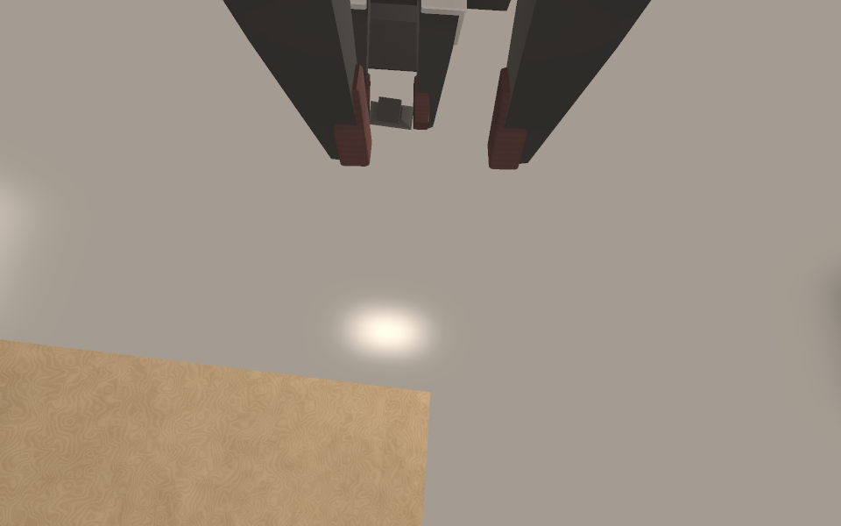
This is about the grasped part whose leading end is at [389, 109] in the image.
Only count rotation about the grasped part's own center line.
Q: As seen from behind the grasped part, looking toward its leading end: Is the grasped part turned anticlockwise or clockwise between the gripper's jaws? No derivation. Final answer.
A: anticlockwise
